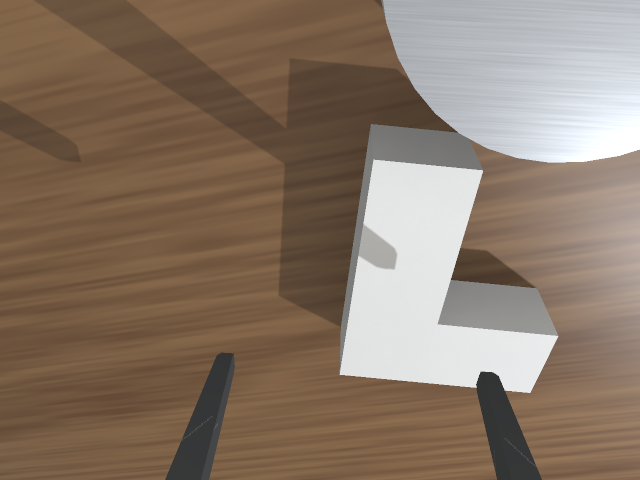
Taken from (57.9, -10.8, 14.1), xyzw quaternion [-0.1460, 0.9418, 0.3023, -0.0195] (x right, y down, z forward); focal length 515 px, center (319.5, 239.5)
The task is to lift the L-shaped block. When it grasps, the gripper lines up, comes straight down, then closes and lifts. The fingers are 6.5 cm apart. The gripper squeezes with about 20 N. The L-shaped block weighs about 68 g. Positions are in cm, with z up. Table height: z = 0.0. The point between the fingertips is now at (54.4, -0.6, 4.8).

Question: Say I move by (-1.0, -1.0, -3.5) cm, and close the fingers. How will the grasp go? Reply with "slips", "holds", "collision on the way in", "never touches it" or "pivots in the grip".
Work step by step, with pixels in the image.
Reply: Open fingertips: (293, 261) and (500, 276)
Their height above the table: 1.3 cm
Way in: clear.
The fingers overlap it by 1.0 cm from their tips.
Width at the pads: 2.7 cm
Once gripped, the pads press on it head-on.
Weight: about 68 g
Center of mass: (425, 288), 1.3 cm horizontally from the middle of where it's gripped
The pads can hold that.
Answer: holds
